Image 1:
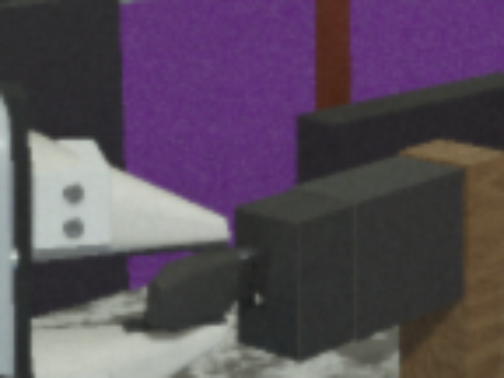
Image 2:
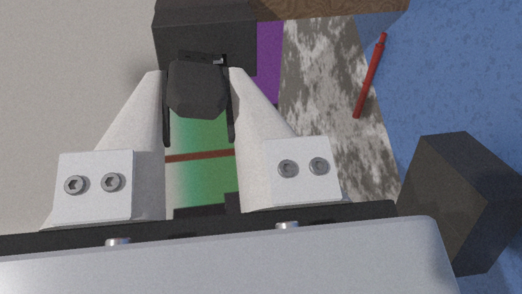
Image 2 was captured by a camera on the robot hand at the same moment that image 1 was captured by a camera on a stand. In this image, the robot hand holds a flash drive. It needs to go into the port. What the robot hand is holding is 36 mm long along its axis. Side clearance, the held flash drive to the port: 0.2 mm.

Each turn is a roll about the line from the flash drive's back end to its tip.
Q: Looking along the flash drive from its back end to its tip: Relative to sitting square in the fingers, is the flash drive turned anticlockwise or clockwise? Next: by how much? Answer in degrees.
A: Clockwise, 10°
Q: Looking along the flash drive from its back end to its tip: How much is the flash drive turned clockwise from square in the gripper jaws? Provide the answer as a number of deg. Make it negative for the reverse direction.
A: 10
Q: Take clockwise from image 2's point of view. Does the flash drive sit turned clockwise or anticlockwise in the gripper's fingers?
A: Clockwise
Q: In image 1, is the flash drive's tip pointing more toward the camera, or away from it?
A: Away
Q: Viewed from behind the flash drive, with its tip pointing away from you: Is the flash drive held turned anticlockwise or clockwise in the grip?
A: Clockwise
